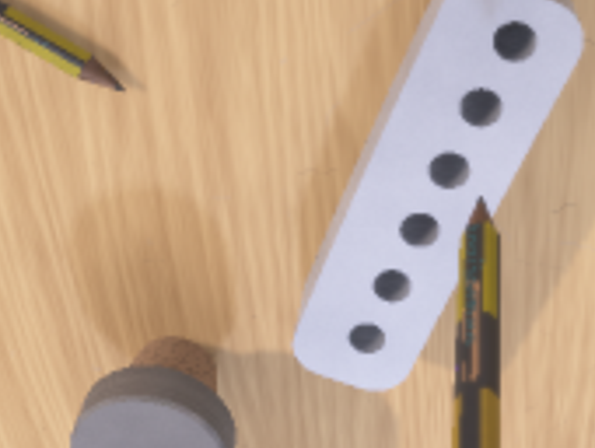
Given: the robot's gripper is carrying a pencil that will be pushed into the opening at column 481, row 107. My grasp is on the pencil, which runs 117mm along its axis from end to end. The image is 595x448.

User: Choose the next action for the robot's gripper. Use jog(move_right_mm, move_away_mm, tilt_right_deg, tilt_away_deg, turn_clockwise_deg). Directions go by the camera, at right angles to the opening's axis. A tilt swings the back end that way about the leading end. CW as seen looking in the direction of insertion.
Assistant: jog(1.0, -7.8, 3, -11, 0)

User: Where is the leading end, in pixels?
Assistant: (481, 197)

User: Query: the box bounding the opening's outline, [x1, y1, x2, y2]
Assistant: [459, 88, 502, 127]

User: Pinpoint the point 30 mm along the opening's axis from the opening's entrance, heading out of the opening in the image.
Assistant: (485, 175)

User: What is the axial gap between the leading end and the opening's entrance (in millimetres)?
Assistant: 23

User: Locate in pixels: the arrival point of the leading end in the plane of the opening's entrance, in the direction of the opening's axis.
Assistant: (478, 143)
